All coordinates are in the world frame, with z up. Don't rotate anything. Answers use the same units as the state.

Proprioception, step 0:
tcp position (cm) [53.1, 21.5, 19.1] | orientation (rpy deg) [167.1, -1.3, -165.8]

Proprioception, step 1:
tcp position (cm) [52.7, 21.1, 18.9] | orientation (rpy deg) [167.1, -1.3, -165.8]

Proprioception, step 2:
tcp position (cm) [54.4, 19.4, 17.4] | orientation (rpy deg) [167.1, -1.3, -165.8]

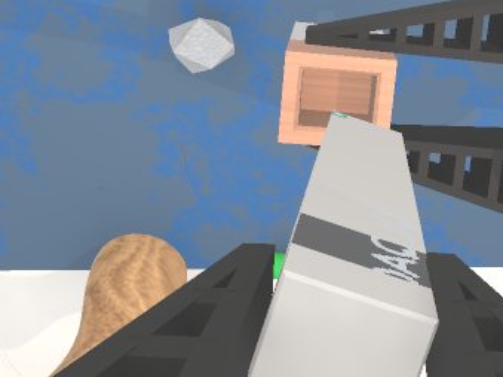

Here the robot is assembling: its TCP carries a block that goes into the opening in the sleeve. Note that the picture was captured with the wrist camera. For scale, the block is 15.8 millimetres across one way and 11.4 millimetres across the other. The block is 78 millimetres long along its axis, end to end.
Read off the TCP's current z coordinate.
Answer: 17.4 cm
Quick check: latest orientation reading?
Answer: [167.1, -1.3, -165.8]
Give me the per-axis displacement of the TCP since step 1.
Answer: [1.7, -1.7, -1.5]
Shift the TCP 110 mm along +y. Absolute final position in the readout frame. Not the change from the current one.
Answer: [54.4, 30.4, 17.4]
